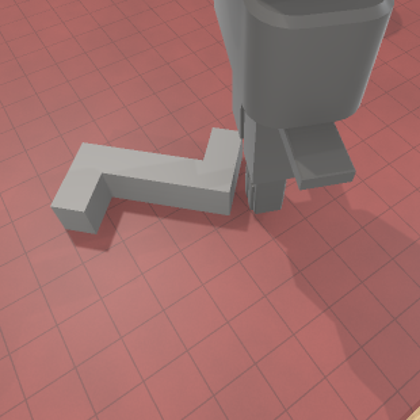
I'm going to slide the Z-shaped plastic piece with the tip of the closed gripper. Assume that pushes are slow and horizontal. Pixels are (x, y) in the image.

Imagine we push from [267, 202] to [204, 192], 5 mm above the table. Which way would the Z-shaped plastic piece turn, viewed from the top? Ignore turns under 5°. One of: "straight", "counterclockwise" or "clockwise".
straight
